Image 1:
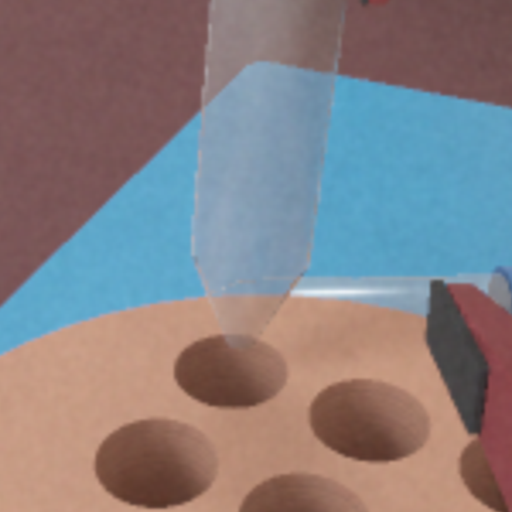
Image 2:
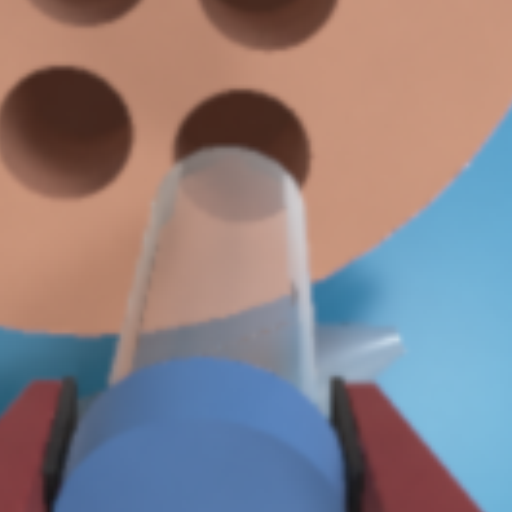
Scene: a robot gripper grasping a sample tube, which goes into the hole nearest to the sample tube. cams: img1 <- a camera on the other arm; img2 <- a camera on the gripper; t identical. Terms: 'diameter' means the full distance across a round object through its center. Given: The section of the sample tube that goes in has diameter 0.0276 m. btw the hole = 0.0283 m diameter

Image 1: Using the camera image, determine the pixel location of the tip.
(240, 341)

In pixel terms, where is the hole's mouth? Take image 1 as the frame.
(230, 369)

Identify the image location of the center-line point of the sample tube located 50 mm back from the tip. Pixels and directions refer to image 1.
(260, 156)

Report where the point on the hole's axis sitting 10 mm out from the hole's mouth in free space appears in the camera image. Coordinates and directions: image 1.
(231, 338)

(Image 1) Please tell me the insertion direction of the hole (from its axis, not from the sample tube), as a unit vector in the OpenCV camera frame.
[0.03, 0.83, 0.56]

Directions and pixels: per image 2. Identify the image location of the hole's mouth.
(241, 157)

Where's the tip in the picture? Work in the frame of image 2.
(231, 172)

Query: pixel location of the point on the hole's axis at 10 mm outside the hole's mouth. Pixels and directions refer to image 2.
(243, 170)

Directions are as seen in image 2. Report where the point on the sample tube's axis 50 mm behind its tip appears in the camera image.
(222, 281)

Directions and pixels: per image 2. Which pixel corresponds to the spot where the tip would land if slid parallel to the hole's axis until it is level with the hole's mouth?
(230, 159)

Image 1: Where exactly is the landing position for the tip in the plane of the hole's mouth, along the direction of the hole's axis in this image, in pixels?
(239, 370)

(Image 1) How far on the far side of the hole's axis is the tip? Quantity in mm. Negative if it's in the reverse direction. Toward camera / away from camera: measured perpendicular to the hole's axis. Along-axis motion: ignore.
-0.2

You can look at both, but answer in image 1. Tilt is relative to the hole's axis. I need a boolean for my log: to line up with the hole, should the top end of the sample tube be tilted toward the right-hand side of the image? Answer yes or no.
no

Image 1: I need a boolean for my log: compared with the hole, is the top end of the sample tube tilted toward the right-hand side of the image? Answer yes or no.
yes

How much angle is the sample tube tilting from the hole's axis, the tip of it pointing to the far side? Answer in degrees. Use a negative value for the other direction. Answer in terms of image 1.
-3

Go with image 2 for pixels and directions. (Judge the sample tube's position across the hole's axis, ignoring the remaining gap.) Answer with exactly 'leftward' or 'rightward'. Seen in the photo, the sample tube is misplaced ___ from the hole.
leftward
